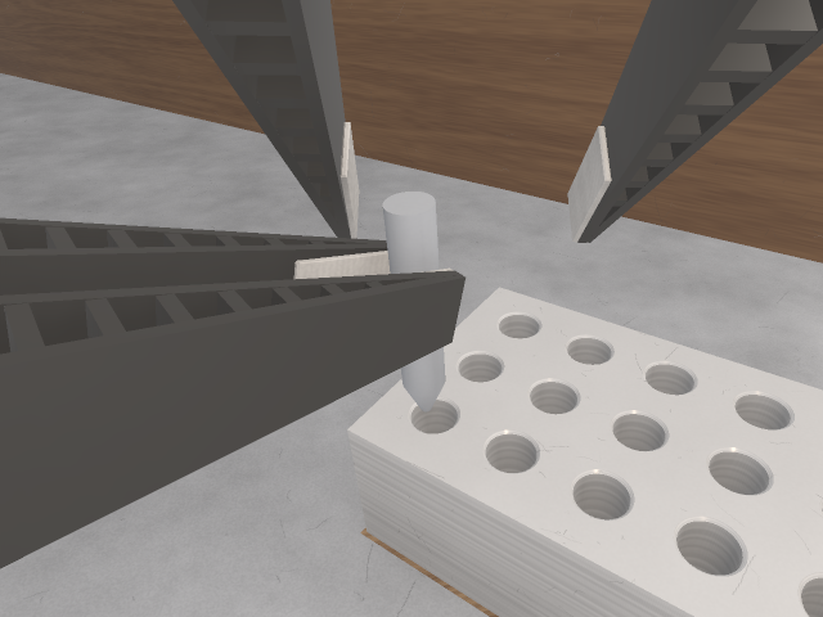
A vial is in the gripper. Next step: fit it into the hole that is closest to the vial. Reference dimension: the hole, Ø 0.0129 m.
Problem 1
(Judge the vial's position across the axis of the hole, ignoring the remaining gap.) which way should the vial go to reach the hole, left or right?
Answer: right

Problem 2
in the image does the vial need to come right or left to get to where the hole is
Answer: right

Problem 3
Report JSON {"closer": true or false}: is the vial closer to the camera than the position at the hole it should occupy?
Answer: {"closer": true}
